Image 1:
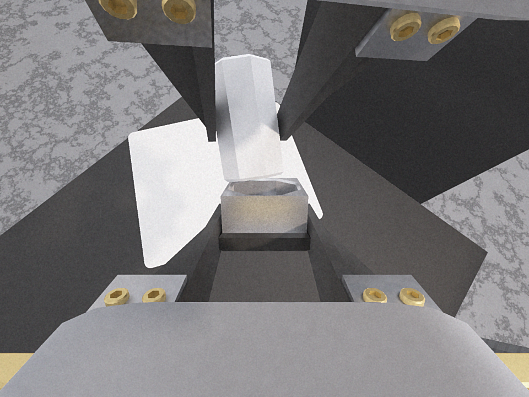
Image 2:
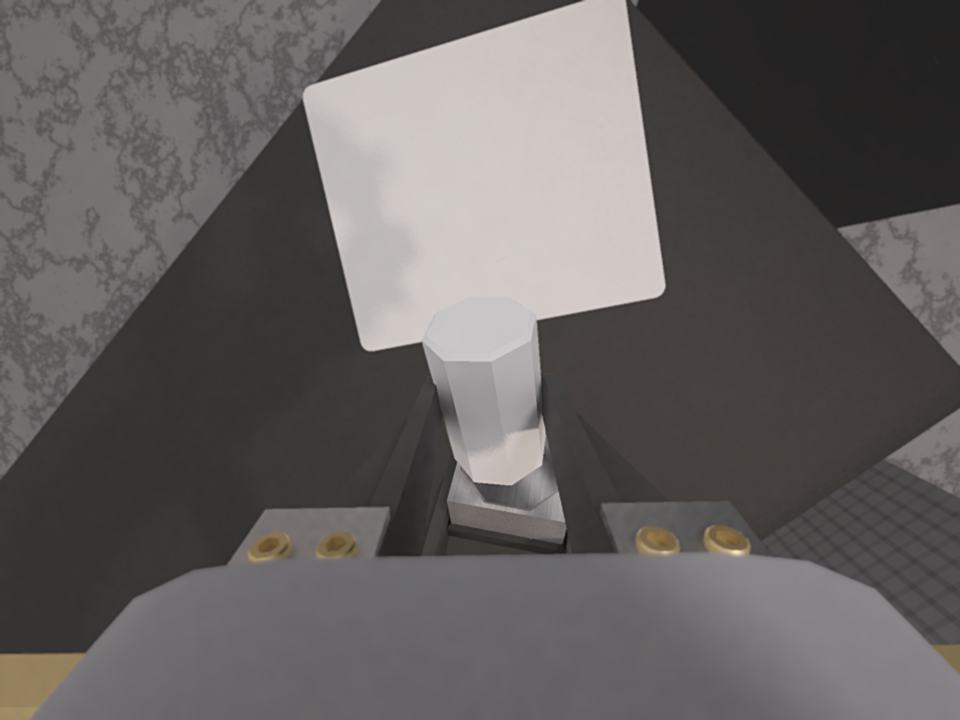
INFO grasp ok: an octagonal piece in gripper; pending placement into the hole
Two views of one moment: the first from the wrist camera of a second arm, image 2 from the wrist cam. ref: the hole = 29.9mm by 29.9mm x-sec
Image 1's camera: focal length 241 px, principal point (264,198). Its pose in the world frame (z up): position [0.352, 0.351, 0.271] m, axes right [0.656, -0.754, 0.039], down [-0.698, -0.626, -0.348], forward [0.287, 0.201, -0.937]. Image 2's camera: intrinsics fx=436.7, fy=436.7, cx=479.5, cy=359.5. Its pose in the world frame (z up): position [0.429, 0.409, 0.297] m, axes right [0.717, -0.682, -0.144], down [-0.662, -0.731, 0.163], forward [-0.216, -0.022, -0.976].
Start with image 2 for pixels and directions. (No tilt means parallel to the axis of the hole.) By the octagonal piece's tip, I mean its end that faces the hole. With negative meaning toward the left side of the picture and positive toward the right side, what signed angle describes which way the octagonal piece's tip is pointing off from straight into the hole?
+7°
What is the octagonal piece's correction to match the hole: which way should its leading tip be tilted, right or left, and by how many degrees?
Left, 7 degrees
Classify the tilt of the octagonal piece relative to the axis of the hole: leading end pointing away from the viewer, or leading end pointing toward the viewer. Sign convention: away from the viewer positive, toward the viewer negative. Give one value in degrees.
-8
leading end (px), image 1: (254,177)
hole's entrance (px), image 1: (264,185)
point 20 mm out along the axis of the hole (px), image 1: (264,140)
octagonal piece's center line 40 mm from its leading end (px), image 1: (241,83)
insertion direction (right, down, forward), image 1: [0.00, 0.96, 0.29]
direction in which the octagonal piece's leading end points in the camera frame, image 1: [0.13, 0.98, 0.17]
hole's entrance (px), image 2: (515,458)
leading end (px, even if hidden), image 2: (500,449)
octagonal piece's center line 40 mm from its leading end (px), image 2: (482,344)
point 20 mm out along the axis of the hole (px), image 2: (516,420)
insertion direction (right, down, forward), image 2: [0.04, 0.69, 0.73]
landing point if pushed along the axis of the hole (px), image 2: (500,456)
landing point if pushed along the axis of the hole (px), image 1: (254,185)
